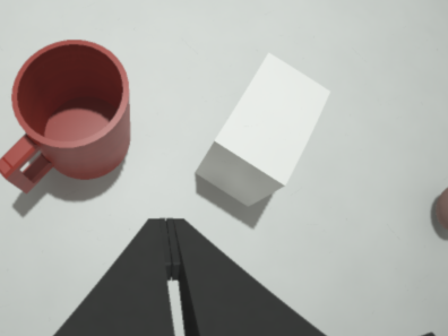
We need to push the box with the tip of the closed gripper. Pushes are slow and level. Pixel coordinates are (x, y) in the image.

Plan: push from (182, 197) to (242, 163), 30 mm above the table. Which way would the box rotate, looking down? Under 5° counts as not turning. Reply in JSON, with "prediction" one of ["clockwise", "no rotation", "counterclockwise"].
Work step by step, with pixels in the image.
In the image, it goes mostly right.
The center of mass is at (259, 135). Projected to the push's height, it's at (255, 139).
The push's line passes below the center of mass.
Pushing right, below the center of mass, turns it counterclockwise.
Answer: {"prediction": "counterclockwise"}
